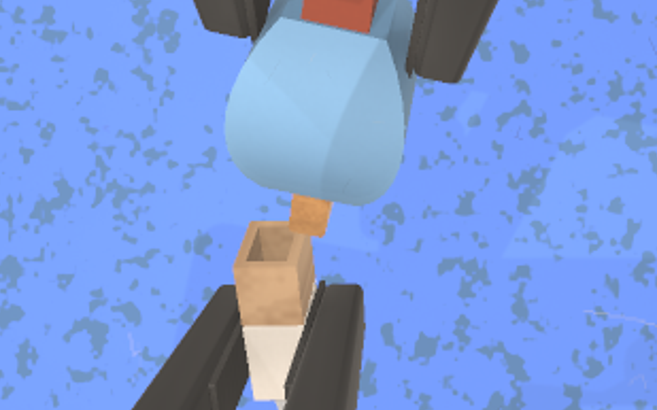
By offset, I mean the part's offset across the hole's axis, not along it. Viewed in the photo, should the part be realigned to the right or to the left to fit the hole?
Left

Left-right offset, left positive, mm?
-5.8 mm

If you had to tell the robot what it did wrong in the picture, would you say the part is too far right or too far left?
I'd say it's too far right.

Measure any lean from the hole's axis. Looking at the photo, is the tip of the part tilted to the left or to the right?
To the left.

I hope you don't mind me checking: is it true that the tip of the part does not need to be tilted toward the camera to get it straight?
No

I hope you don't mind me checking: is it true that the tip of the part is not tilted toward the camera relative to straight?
Yes

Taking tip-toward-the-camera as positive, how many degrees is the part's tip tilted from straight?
-10 degrees
